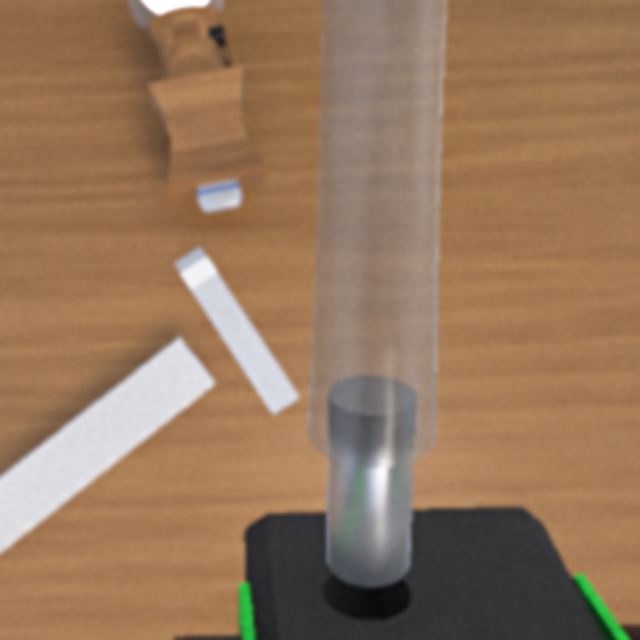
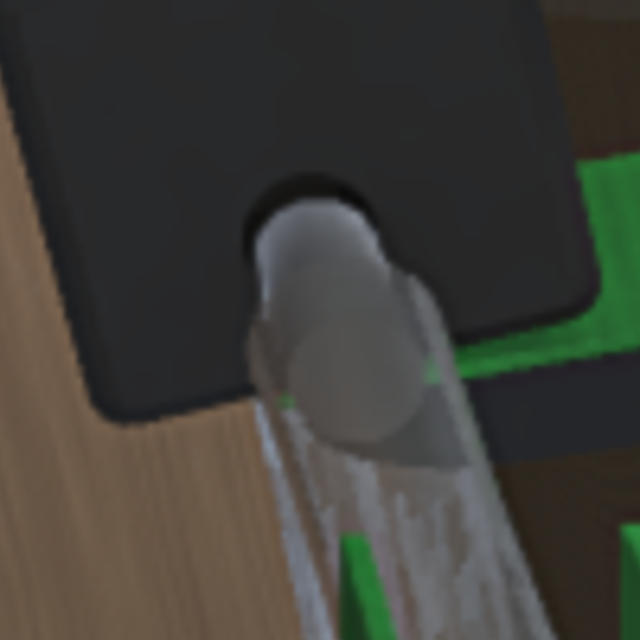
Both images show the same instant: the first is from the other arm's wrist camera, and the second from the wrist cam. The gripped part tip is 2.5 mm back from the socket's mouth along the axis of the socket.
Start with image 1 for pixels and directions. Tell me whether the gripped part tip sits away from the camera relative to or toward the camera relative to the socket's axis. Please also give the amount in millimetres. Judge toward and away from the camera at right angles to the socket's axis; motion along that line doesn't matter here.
0 mm
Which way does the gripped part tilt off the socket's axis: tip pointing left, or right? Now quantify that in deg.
0.0°
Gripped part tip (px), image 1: (367, 563)
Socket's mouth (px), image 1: (366, 592)
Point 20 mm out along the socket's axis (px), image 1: (374, 331)
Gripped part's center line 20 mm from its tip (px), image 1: (375, 295)
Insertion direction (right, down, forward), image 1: [0.04, 0.93, 0.37]
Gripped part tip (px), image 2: (316, 256)
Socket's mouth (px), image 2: (309, 235)
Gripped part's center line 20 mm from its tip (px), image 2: (382, 457)
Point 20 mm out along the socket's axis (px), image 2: (372, 428)
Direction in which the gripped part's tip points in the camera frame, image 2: [0.01, -0.24, 0.97]
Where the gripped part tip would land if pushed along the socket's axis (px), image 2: (309, 235)
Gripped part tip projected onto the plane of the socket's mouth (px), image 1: (366, 592)
